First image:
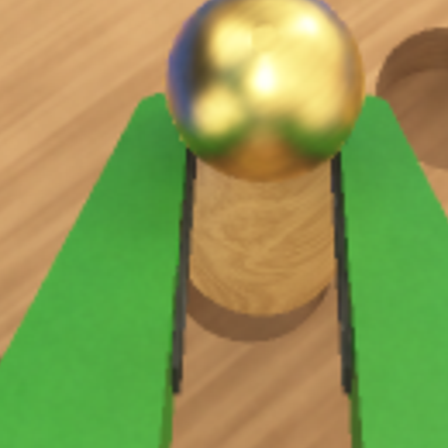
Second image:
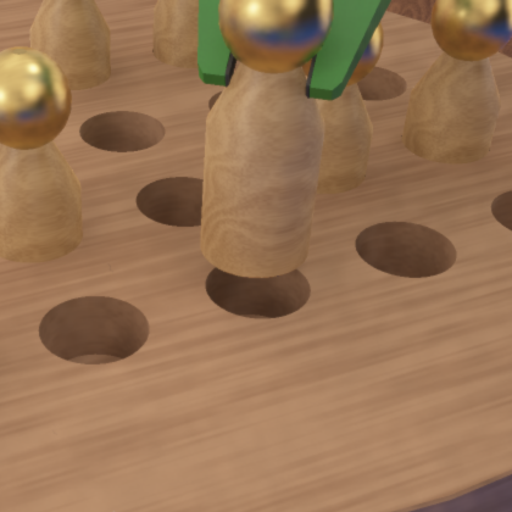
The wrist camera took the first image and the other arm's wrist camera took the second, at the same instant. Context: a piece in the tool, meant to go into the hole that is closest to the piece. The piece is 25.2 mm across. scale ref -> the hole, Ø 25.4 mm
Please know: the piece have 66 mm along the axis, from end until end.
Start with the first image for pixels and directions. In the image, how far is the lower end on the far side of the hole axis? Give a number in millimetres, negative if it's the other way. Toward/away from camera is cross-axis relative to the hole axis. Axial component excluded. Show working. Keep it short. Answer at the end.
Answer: The first image: lower end at (261, 230), hole at (250, 258)
The second image: lower end at (254, 248), hole at (257, 286)
Let g be the gap along the axis, d the offset away from the first image's camera, and s the offset to the right in the first image
s ≈ 1.7 mm
In the first image it looks 4.0 mm out along the axis: 0.28 g + 0.96 d - 0.01 s = 4.0
In the second image it looks 8.8 mm out along the axis: 0.82 g - 0.57 d + 0.07 s = 8.8
Solving: g = 11.2 mm, d = 0.9 mm
Final answer: +0.9
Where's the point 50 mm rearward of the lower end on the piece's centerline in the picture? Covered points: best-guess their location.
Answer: (264, 96)
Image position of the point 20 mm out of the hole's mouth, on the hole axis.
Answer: (249, 217)
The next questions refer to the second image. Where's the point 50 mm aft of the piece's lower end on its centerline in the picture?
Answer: (273, 35)
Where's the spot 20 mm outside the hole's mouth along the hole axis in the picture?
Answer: (265, 214)
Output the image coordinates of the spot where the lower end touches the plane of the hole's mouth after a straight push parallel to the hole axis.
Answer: (250, 287)
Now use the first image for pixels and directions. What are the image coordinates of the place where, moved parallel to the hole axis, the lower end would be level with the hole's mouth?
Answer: (261, 252)
